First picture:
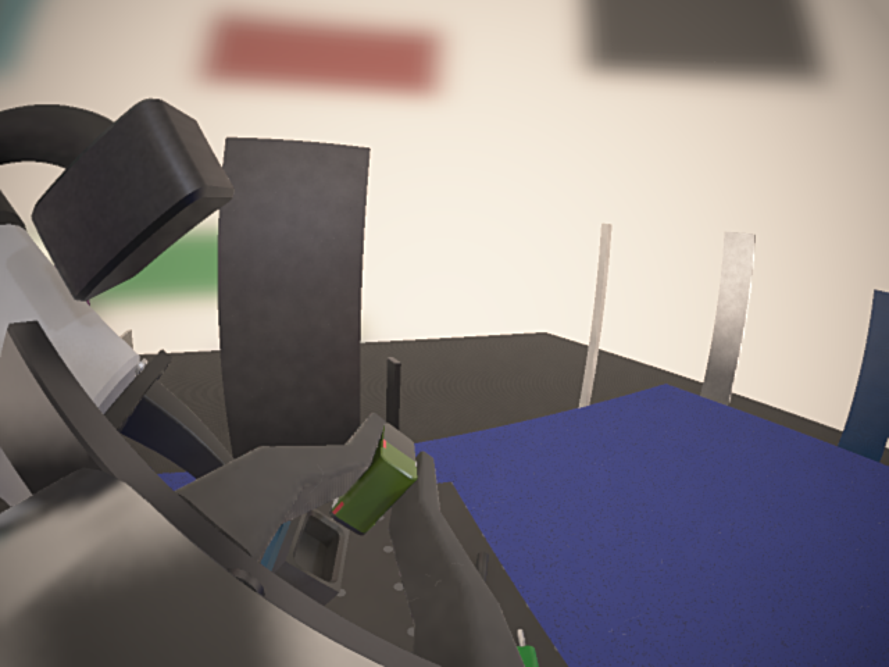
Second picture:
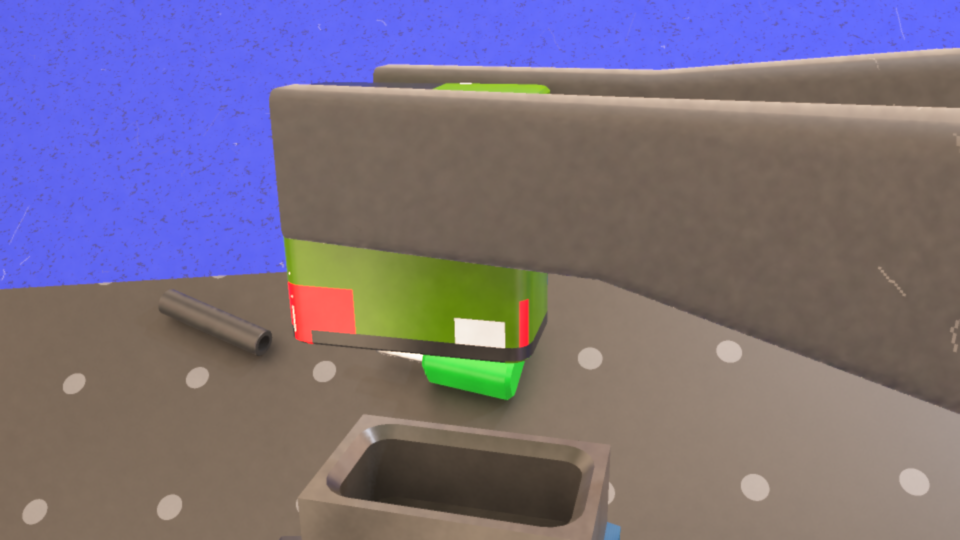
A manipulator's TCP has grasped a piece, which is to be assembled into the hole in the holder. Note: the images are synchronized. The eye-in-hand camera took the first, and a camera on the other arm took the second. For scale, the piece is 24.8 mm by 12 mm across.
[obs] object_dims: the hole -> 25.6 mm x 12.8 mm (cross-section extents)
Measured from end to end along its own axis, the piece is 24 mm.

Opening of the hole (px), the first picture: [321, 544]
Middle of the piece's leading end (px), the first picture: [350, 503]
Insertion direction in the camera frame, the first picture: [-0.65, 0.76, 0.05]
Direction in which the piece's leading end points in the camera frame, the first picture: [-0.64, 0.77, 0.05]
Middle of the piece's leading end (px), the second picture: [422, 330]
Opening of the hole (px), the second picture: [461, 469]
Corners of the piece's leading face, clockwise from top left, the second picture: [285, 343], [335, 299], [550, 317], [528, 367]
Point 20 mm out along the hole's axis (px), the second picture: [457, 301]
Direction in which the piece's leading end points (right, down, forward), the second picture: [0.02, 0.94, 0.34]
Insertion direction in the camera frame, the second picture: [0.01, 0.94, 0.33]
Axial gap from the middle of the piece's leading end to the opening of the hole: 17 mm
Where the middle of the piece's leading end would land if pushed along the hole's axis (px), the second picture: [428, 470]
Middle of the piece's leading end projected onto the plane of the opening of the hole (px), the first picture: [320, 536]
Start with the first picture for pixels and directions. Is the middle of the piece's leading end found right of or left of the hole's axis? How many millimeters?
Left, 2 mm
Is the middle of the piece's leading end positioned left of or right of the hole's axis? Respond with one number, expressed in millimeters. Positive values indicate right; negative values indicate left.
-2
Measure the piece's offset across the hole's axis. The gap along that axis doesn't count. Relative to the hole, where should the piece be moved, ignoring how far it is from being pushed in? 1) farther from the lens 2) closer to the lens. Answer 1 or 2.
2
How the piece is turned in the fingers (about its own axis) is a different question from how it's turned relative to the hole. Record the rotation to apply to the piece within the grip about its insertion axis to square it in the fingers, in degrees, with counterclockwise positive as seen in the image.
-5°
